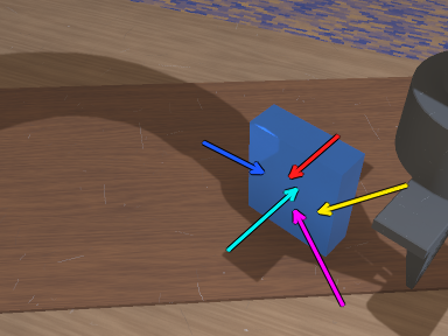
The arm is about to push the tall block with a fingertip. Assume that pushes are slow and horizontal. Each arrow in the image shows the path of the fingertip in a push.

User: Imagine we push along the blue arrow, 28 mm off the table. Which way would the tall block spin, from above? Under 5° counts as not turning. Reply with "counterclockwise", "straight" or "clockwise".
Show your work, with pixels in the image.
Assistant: The push goes from [204, 142] to [261, 172].
In the image, it goes mostly right.
The center of mass is at [300, 182]. Projected to the push's height, it's at [299, 190].
The push's line passes through the center of mass.
Pushing right, through the center of mass, slides it with almost no turn.
Answer: straight
